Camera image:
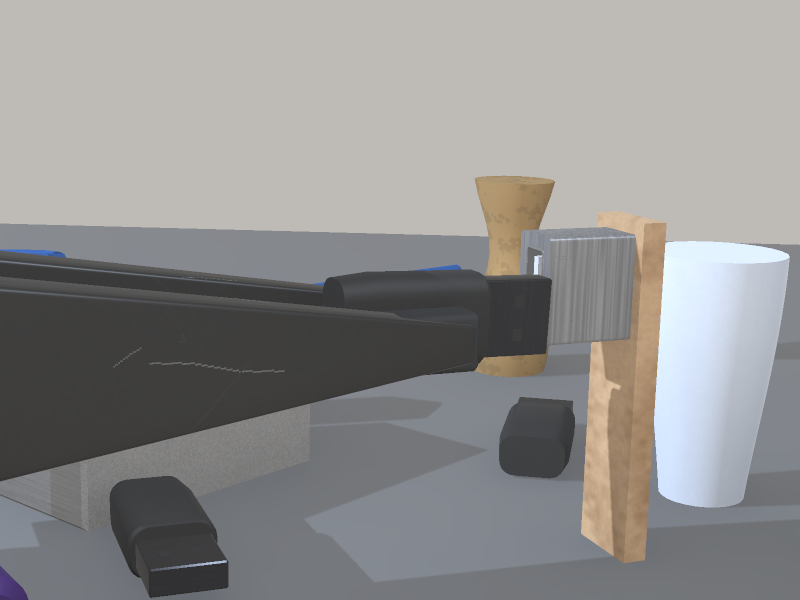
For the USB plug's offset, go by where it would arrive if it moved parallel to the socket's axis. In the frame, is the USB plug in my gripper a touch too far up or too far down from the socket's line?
down

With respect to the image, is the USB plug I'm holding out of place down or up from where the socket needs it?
down

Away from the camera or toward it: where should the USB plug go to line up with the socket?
Away from it

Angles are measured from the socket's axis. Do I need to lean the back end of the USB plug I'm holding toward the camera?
No.

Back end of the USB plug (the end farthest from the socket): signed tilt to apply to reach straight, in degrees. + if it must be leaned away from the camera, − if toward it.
4°
